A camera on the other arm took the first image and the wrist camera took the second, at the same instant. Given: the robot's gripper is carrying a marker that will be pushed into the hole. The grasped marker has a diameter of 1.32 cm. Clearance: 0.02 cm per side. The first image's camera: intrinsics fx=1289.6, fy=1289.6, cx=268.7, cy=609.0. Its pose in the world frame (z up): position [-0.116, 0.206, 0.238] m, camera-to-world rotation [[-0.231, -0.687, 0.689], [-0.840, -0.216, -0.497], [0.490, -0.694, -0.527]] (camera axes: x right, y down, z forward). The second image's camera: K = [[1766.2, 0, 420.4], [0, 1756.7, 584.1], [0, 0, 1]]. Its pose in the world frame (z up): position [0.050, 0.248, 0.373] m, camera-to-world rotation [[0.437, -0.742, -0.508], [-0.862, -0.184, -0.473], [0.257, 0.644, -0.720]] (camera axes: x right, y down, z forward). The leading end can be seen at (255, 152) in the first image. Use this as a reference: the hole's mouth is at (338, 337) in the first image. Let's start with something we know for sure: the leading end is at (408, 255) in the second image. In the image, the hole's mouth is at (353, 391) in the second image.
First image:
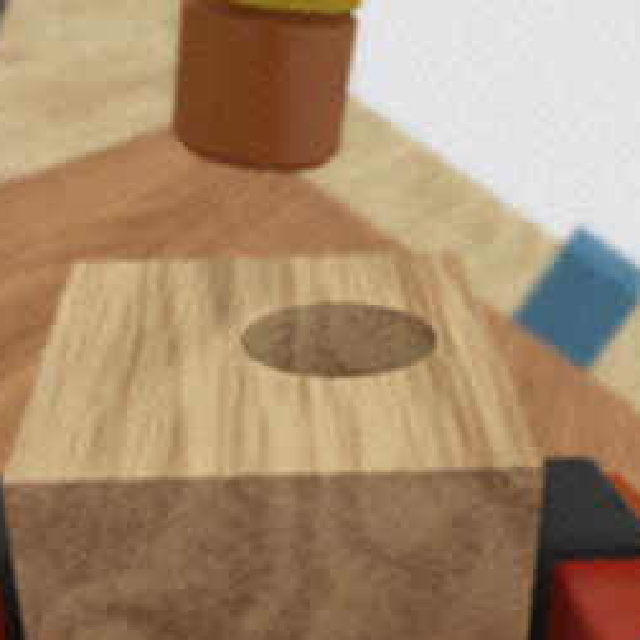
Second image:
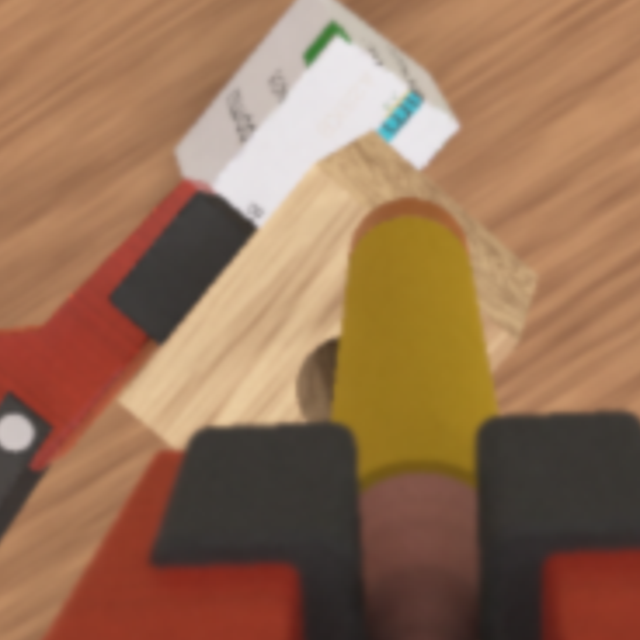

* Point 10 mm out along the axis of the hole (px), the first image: (339, 193)
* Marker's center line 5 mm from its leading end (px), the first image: (262, 84)
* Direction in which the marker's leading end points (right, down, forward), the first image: [-0.12, 0.84, 0.53]
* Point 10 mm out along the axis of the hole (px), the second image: (340, 411)
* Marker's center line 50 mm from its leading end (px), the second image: (413, 387)
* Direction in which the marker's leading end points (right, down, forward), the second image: [-0.01, -0.39, 0.92]
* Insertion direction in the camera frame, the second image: [0.11, -0.32, 0.94]
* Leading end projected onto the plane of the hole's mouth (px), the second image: (417, 245)
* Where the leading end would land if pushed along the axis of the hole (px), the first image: (258, 254)
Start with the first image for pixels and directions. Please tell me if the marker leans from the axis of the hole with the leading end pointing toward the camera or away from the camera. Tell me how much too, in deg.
Toward, 2°
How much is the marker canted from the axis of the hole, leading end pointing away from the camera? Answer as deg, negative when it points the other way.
-2
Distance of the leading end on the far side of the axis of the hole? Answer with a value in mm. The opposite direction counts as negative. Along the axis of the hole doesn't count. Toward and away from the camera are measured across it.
+17.9
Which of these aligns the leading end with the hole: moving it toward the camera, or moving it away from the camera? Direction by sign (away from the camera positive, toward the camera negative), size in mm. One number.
-17.9
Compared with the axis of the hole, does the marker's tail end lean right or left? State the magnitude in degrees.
Right, 8°
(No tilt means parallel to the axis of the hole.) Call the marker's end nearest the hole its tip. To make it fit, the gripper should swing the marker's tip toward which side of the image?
Right
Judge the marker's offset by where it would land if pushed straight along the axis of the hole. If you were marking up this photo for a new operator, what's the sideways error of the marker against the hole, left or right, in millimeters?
Left, 5.9 mm
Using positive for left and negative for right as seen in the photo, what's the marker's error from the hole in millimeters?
+5.9 mm
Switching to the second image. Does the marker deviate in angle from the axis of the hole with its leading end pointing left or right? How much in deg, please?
Left, 7°
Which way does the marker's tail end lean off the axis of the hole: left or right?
Right
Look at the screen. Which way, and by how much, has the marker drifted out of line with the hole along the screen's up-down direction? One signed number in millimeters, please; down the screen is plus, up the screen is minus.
-17.3 mm
